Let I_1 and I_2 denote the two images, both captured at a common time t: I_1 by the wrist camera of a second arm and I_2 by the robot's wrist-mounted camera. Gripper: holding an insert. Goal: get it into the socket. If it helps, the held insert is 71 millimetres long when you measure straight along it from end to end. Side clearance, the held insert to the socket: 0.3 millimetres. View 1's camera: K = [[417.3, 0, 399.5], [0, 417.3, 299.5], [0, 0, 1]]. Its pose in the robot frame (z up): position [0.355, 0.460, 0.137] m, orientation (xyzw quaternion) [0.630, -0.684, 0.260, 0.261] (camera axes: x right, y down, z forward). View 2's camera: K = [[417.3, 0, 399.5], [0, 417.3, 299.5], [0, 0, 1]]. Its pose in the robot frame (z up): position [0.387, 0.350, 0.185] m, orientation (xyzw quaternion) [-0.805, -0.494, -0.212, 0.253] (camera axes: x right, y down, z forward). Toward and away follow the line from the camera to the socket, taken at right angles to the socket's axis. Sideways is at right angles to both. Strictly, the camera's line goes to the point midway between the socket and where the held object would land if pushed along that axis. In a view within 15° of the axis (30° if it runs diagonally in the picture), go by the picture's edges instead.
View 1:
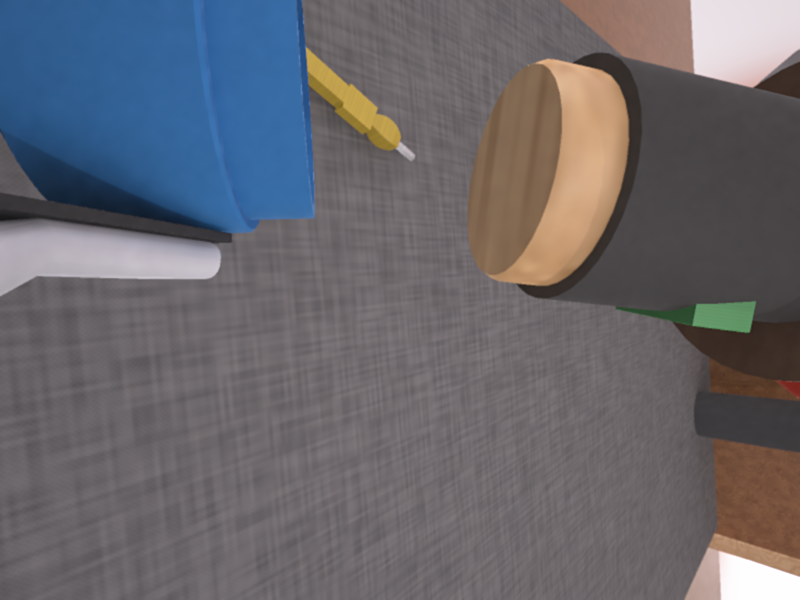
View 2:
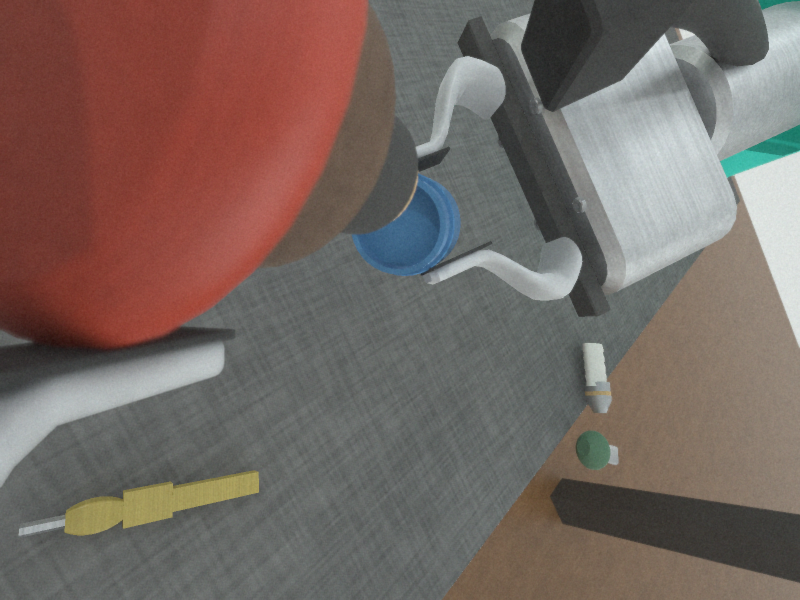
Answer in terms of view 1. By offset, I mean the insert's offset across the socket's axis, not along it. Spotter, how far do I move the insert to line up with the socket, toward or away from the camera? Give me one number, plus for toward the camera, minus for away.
-8 mm
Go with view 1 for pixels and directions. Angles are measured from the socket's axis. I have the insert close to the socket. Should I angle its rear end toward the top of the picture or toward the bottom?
Top
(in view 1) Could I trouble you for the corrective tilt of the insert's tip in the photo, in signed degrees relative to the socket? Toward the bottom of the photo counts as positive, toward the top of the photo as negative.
+9°
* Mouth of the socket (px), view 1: (306, 96)
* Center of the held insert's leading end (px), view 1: (504, 175)
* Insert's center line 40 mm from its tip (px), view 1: (776, 220)
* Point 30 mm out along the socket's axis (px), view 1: (541, 101)
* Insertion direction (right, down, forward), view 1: [-0.99, 0.06, -0.16]
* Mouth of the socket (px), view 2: (396, 225)
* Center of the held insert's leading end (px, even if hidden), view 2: (369, 176)
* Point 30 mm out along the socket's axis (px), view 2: (361, 228)
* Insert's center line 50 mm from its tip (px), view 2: (201, 89)
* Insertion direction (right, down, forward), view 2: [0.25, -0.19, 0.95]
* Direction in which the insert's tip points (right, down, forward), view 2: [0.34, -0.07, 0.94]
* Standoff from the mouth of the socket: 22 mm
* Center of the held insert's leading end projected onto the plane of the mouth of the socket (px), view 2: (394, 183)
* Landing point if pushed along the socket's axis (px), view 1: (309, 177)
